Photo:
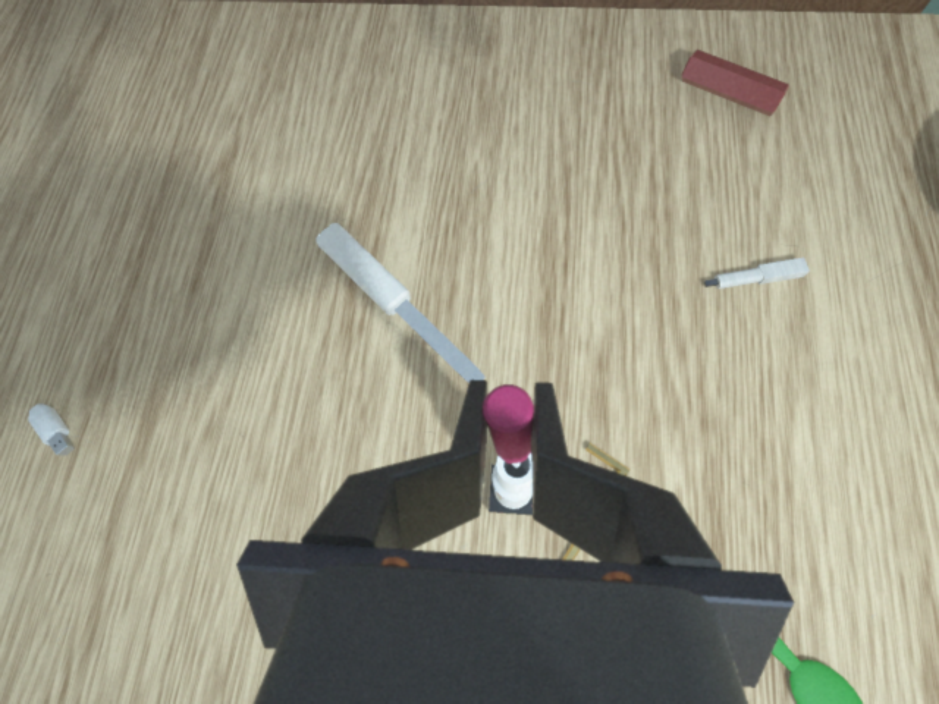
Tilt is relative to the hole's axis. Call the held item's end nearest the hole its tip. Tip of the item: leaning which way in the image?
Right
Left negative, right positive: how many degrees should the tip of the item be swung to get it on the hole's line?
-2°
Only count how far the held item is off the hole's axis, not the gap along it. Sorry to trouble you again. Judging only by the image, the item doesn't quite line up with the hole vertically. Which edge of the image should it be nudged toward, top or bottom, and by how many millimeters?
Top, 1 mm
